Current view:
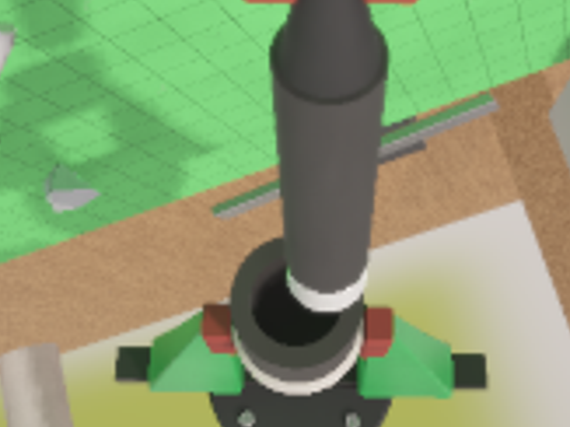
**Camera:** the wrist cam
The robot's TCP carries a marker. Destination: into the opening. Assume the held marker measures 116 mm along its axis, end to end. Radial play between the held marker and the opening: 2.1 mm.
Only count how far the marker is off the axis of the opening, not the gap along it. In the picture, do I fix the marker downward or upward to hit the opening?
Fix it downward in the picture.
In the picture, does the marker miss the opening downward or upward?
It misses upward in the picture.
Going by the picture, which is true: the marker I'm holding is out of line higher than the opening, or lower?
higher
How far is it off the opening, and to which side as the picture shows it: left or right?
6.8 mm to the right
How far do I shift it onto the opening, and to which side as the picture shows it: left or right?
6.8 mm to the left
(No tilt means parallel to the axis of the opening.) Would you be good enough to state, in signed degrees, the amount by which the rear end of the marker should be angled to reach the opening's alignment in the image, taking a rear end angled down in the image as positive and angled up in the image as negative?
+8°
